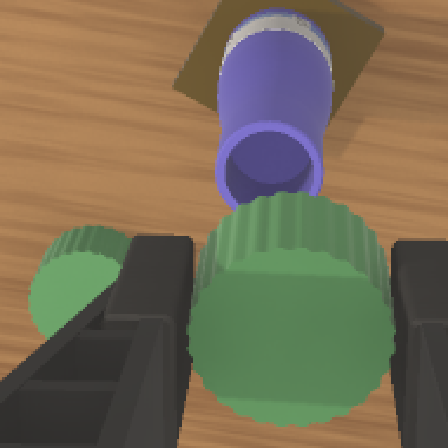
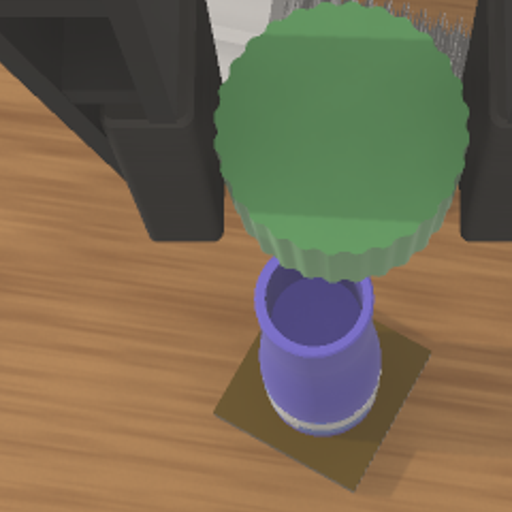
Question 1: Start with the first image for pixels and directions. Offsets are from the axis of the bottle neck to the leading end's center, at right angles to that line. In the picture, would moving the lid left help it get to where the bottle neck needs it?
Yes
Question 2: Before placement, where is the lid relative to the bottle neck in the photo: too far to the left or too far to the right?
It's too far to the right.
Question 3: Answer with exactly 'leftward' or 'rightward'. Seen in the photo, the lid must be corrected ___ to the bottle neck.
leftward
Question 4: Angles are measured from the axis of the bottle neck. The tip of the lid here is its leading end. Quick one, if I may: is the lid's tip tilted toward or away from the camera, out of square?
Toward
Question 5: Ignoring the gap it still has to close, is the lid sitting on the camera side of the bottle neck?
Yes
